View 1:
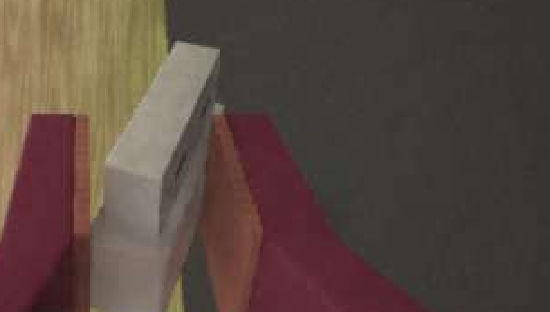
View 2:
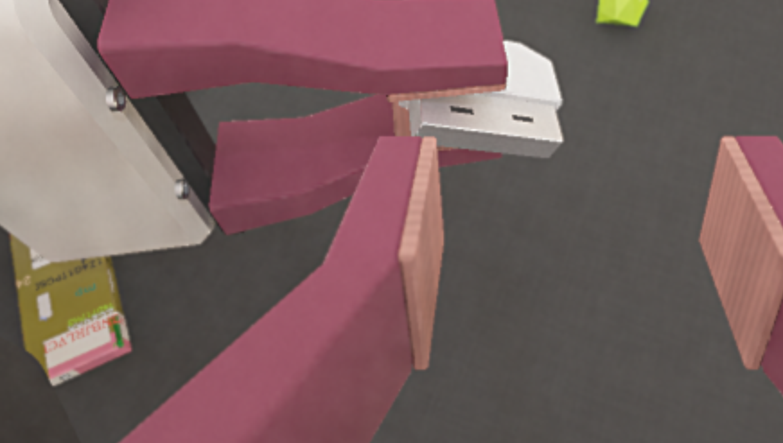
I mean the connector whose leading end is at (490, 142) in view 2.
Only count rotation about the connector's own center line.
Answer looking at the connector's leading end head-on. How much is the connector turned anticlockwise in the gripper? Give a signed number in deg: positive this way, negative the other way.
-22
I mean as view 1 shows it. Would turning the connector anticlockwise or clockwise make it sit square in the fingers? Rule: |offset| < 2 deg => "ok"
Anticlockwise
